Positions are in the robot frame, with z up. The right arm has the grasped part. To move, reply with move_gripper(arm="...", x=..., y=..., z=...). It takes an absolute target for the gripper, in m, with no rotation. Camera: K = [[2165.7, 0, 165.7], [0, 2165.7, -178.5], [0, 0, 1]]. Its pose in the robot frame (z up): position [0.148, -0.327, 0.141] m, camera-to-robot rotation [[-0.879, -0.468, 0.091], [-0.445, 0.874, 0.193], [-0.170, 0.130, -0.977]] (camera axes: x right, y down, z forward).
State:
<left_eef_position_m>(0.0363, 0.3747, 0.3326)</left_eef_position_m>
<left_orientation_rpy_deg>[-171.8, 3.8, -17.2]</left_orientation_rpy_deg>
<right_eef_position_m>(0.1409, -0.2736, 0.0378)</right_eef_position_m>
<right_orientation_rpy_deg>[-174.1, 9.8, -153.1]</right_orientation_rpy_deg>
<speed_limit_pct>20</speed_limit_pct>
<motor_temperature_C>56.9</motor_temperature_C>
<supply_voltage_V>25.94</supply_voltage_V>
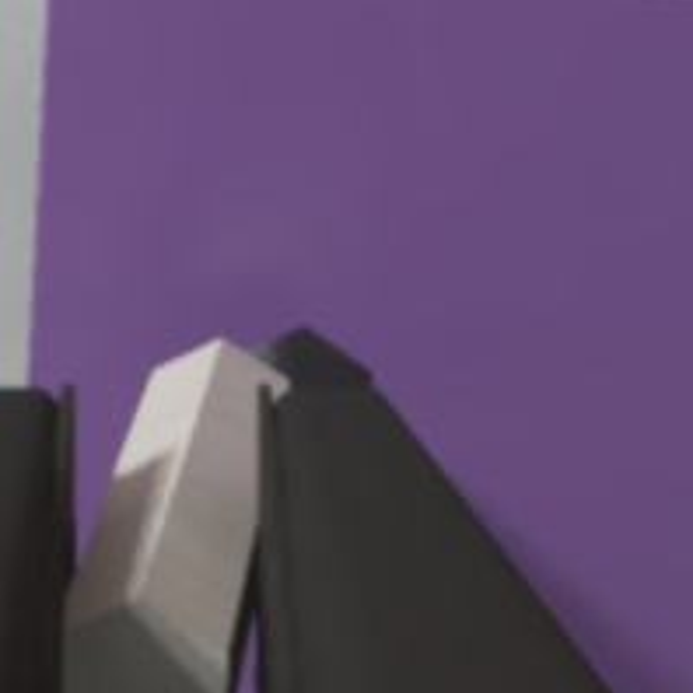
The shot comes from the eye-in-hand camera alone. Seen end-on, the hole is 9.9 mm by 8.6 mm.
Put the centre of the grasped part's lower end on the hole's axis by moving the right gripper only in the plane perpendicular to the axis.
move_gripper(arm="right", x=0.1366, y=-0.2737, z=0.0378)
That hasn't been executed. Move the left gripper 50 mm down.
move_gripper(arm="left", x=0.0363, y=0.3747, z=0.2826)
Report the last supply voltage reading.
25.94 V
